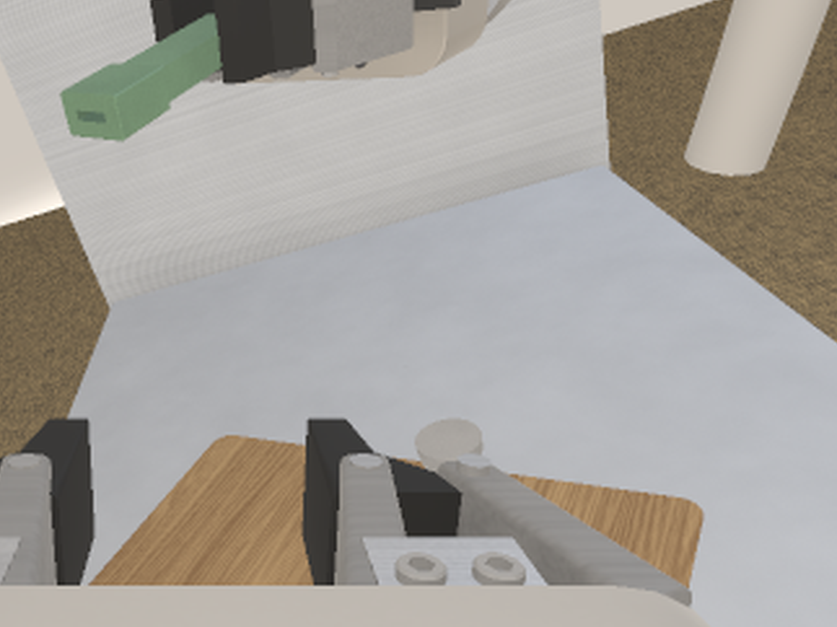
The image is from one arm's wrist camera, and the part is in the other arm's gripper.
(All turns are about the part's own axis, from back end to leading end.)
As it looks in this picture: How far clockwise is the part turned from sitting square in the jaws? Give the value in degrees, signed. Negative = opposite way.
+5.3
